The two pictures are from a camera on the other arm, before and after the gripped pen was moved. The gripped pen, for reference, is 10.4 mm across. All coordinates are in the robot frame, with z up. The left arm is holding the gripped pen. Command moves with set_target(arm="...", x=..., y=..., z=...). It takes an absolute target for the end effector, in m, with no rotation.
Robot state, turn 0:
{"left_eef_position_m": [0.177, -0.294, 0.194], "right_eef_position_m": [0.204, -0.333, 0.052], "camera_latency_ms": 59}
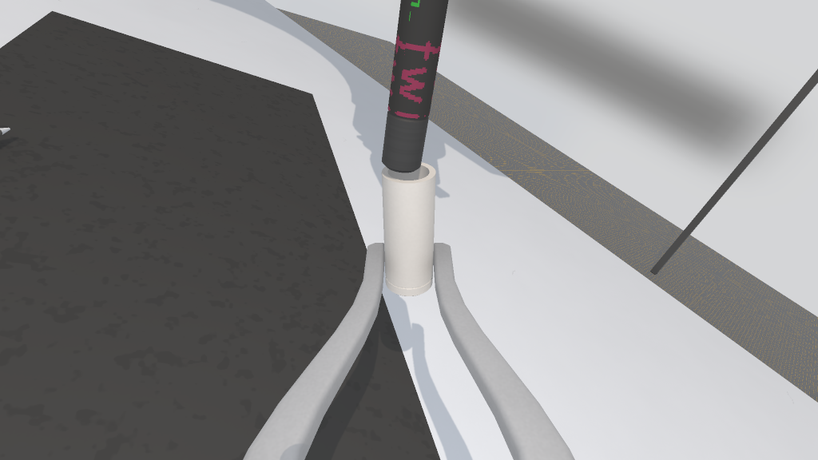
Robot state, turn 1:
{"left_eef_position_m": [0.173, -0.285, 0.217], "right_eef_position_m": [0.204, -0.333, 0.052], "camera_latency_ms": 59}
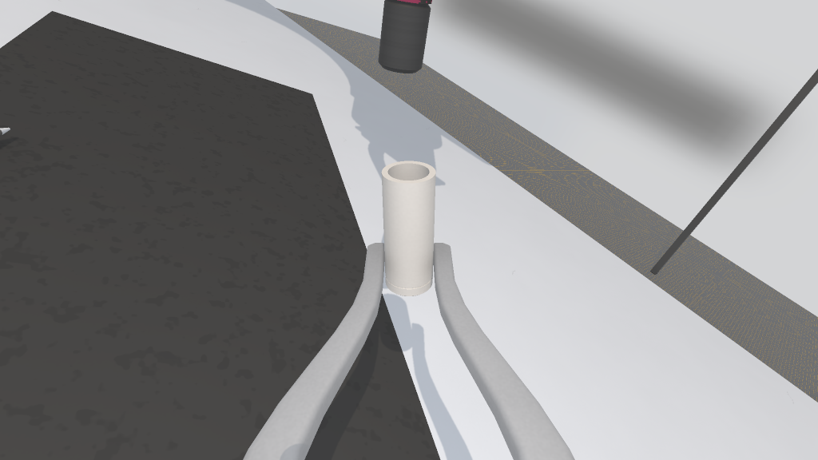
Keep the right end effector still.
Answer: set_target(arm="right", x=0.204, y=-0.333, z=0.052)
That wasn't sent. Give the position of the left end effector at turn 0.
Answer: [0.177, -0.294, 0.194]
